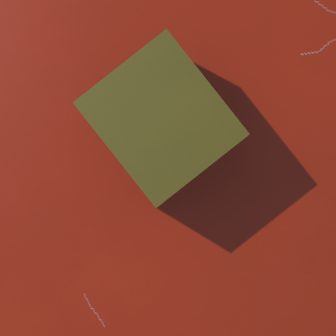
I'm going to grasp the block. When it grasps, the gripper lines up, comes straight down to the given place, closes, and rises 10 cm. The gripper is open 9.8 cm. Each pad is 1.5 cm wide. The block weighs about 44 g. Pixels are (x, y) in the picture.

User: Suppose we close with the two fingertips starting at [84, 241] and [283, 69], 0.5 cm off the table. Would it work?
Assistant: Yes
